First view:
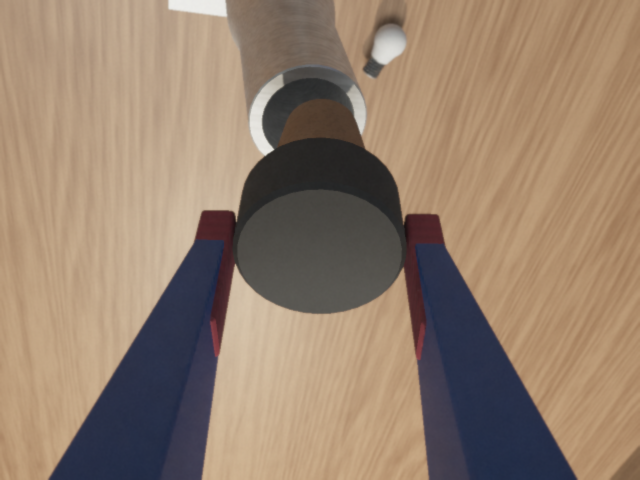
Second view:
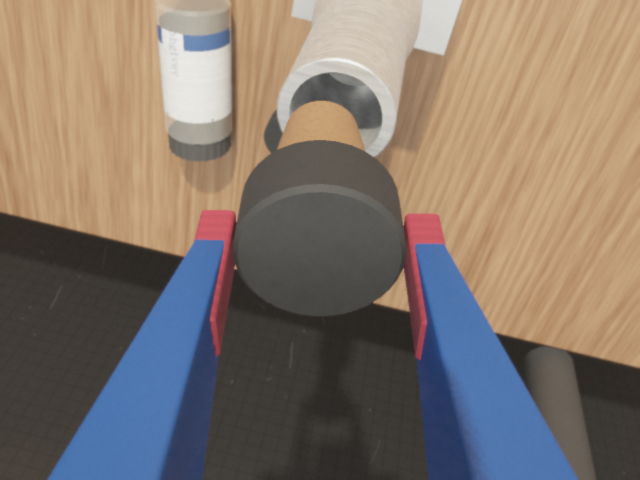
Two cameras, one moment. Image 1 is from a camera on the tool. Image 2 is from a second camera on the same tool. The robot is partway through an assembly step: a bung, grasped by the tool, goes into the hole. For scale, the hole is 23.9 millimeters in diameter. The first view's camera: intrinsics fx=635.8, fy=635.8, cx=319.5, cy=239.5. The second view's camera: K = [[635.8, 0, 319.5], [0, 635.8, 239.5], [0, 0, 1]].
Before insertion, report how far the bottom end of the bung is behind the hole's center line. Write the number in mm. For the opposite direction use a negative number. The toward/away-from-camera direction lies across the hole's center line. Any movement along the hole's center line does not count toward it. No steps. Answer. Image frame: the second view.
+1.7

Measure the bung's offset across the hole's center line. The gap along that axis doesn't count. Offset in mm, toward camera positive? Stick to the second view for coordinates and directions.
-1.7 mm

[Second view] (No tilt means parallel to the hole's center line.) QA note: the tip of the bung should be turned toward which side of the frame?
Right

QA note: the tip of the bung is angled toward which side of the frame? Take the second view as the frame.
Left
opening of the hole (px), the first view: (308, 121)
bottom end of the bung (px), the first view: (321, 132)
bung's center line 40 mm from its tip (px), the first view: (319, 235)
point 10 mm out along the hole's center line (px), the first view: (313, 142)
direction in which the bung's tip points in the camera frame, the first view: [0.01, -0.64, 0.77]
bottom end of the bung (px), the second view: (321, 134)
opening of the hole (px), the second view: (335, 116)
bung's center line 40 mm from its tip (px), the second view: (319, 237)
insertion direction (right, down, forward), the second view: [0.17, -0.61, 0.78]
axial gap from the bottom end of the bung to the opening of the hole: 7.5 mm
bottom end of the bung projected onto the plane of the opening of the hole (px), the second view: (326, 120)
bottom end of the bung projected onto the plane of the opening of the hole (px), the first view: (317, 116)

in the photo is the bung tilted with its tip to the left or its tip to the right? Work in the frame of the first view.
right

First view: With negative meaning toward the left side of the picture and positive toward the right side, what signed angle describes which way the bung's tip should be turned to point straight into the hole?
-8°

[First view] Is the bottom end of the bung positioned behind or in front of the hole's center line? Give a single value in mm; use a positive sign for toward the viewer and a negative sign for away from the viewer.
+0.6
